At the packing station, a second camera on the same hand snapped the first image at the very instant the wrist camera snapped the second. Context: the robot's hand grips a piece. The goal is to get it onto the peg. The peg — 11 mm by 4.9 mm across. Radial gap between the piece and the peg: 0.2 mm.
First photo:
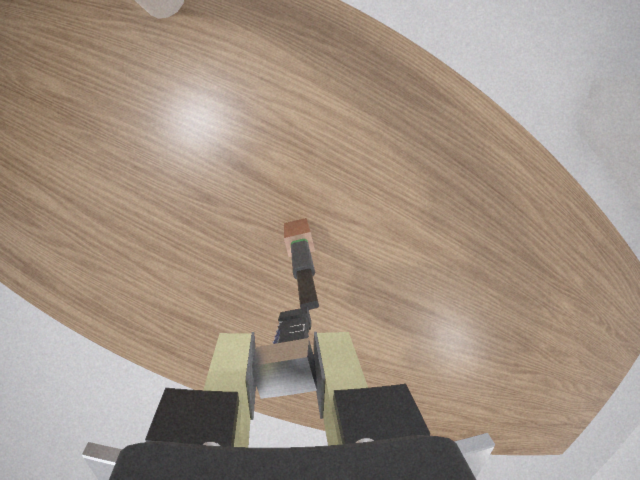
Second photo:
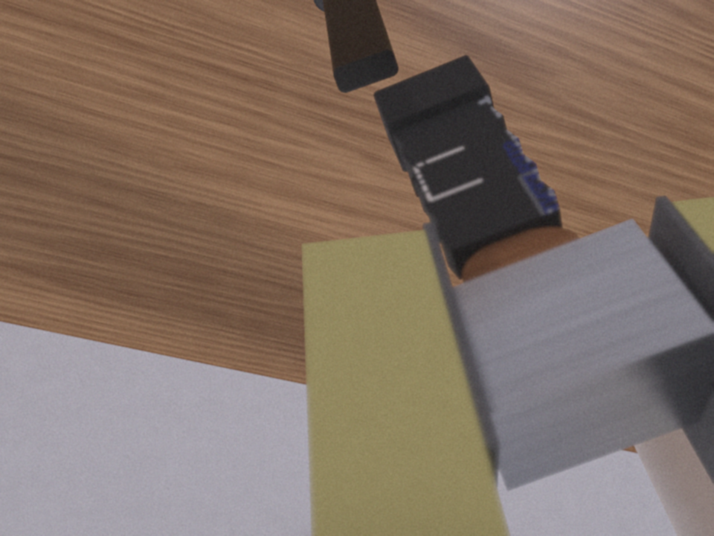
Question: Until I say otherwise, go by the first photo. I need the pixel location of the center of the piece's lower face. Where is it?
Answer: [295, 317]
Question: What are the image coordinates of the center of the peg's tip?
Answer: [309, 306]
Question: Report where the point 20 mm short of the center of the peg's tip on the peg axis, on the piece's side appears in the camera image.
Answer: [312, 323]
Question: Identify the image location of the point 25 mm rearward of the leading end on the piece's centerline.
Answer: [291, 337]
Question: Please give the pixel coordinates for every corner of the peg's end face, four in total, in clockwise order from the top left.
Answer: [299, 304], [317, 300], [319, 307], [301, 311]
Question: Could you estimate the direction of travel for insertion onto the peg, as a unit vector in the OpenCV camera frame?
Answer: [-0.11, -0.28, 0.95]
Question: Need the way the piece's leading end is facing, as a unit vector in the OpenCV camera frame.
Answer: [0.01, -0.16, 0.99]
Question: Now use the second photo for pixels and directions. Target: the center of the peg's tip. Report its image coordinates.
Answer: [366, 71]
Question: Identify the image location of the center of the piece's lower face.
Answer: [426, 97]
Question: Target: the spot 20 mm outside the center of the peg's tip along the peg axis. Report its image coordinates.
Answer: [378, 123]
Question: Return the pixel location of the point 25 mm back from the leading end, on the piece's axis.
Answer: [479, 193]
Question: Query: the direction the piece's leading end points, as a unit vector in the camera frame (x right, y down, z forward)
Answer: [-0.21, -0.67, 0.71]
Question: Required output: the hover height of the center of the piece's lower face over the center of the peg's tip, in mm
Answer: 12.9 mm
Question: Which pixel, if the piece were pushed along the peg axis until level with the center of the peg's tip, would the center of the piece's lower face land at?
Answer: [414, 66]
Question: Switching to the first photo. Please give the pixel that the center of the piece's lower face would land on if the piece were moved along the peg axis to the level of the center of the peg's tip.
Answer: [295, 306]
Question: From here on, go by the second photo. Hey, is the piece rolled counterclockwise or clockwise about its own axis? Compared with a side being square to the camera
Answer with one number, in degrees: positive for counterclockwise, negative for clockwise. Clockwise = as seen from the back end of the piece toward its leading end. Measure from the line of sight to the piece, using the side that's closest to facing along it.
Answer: -11
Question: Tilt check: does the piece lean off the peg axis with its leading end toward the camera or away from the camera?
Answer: Toward
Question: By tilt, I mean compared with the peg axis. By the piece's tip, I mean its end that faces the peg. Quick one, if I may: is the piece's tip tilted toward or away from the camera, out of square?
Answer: Toward
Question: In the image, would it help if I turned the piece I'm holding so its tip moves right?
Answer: Yes
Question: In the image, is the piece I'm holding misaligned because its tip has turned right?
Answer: No
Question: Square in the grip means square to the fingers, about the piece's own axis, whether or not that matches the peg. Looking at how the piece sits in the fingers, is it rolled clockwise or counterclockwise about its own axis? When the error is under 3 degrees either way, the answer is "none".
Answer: Counterclockwise
